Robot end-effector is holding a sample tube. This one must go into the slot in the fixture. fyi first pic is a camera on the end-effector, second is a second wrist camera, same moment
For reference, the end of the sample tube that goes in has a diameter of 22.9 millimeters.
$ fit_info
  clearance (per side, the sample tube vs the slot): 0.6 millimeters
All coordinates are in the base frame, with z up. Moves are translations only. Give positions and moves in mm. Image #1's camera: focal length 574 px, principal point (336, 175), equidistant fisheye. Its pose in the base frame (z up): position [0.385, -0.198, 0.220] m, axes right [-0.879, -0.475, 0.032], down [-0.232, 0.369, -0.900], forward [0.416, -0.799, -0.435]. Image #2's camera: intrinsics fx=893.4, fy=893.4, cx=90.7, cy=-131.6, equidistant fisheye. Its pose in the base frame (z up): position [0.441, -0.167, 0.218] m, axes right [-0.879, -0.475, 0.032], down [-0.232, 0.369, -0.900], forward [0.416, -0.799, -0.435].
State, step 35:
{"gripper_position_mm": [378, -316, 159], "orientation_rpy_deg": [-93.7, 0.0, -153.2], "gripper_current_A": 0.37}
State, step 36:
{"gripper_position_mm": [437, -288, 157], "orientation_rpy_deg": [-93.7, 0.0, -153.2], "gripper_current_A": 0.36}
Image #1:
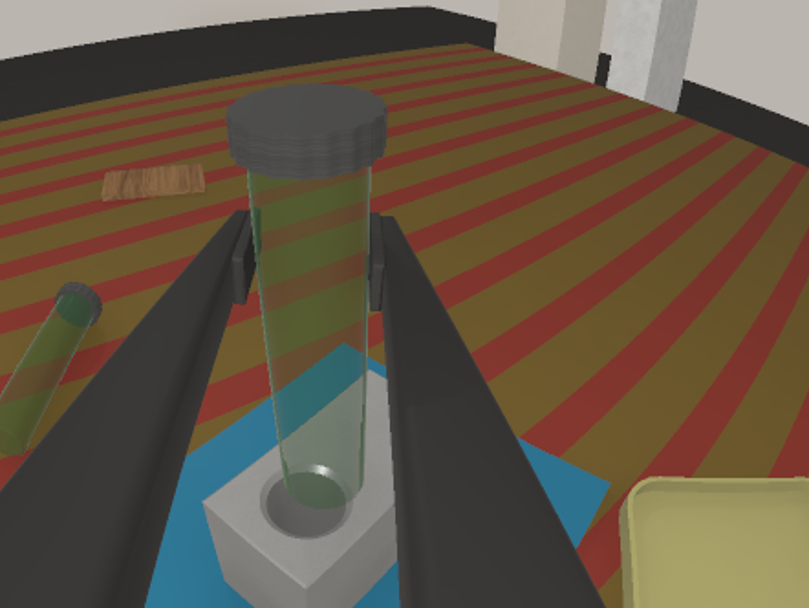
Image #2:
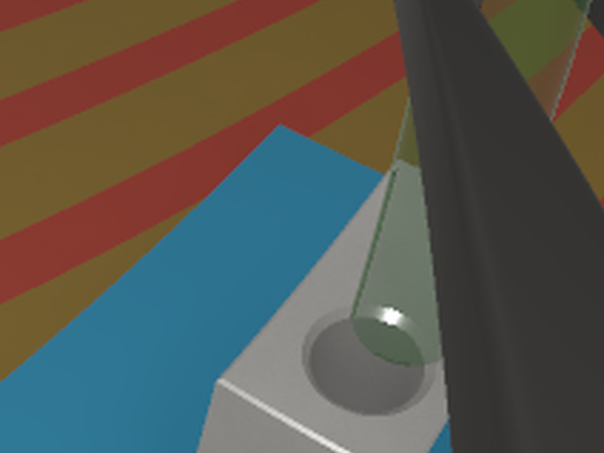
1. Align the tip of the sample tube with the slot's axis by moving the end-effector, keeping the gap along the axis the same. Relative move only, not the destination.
[4, 3, 0]

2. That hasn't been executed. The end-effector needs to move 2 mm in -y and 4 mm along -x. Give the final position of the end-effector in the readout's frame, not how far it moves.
[433, -290, 157]

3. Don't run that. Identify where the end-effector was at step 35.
[378, -316, 159]
